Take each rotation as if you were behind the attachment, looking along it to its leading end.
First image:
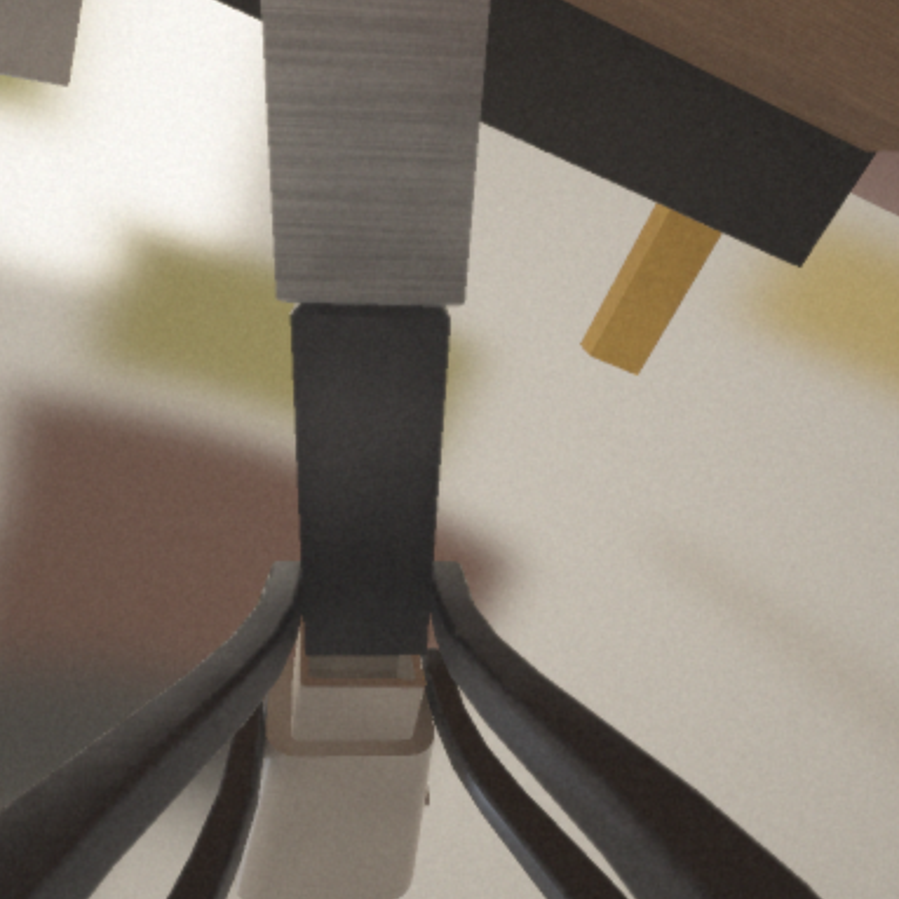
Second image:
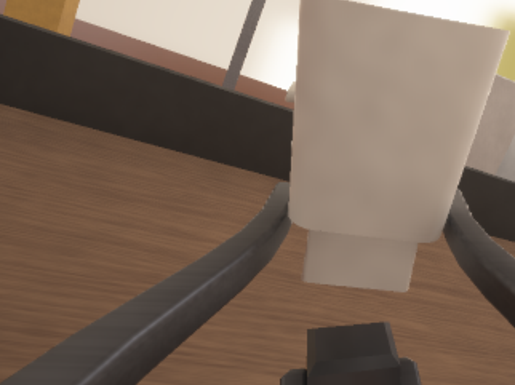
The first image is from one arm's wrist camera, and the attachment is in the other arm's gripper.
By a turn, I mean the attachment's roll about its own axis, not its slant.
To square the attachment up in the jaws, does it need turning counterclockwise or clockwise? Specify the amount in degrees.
Clockwise, 4°

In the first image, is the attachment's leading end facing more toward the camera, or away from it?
Toward
